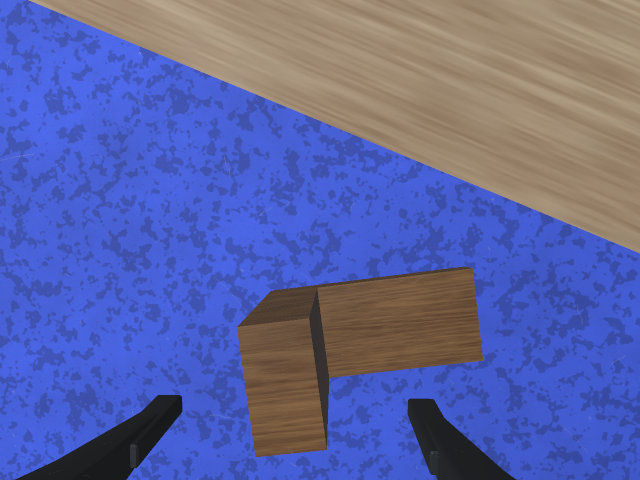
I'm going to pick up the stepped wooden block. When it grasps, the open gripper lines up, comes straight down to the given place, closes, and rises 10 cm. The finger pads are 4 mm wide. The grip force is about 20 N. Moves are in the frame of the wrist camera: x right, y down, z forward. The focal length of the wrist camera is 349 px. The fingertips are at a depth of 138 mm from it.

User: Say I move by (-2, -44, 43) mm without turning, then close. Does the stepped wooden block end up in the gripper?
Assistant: No.
